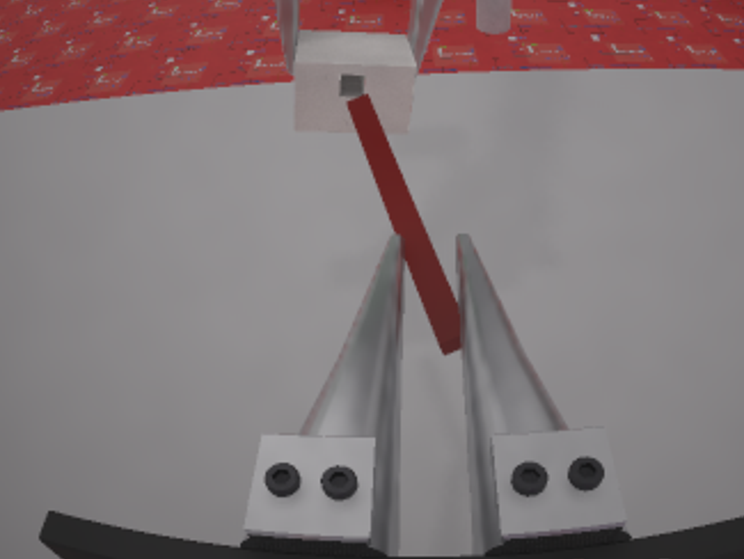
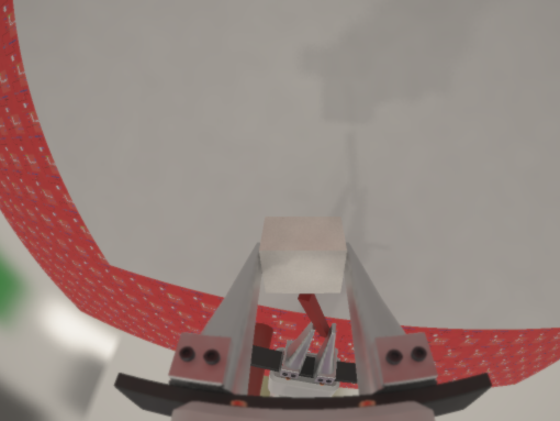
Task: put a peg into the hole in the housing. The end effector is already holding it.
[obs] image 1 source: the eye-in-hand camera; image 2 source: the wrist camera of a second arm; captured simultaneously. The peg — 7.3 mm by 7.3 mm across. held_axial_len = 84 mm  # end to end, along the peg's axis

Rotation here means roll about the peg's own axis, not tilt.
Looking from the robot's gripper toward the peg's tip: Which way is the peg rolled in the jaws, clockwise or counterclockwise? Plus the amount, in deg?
10.5° counterclockwise

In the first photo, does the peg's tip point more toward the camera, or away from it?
Away

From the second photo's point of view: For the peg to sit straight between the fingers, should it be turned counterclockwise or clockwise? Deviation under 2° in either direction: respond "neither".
Counterclockwise

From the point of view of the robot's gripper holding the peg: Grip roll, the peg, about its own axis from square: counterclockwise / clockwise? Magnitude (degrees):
10.5° counterclockwise

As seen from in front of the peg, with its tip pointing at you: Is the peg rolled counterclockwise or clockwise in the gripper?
Clockwise
